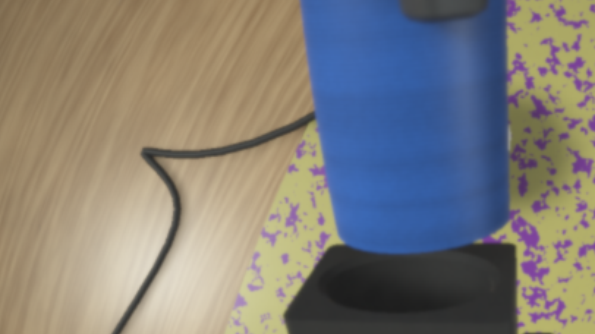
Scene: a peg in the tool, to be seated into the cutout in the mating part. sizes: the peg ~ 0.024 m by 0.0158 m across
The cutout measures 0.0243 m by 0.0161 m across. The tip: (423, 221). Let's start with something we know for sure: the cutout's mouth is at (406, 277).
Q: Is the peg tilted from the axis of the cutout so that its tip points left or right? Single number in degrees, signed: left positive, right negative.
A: -1

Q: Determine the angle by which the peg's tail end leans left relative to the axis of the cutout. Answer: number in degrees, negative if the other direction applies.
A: 1

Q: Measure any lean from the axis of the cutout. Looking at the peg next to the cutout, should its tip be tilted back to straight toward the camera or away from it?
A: Its tip should be tilted back toward the camera.

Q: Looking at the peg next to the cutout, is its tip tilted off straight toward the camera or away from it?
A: Its tip is tilted off away from the camera.

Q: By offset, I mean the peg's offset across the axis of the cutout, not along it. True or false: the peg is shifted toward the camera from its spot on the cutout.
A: False

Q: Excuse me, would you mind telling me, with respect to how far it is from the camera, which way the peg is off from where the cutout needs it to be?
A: Too far from the camera

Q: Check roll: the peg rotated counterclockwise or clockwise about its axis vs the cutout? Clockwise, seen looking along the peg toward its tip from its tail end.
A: counterclockwise

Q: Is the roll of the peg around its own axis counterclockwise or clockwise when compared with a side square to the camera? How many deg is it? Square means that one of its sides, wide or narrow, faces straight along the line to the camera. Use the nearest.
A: clockwise, 3°
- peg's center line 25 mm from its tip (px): (406, 39)
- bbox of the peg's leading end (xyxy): [337, 194, 510, 253]
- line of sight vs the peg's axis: 61°
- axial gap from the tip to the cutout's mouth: 7.4 mm
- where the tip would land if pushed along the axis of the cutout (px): (427, 268)
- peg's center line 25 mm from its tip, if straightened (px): (410, 36)
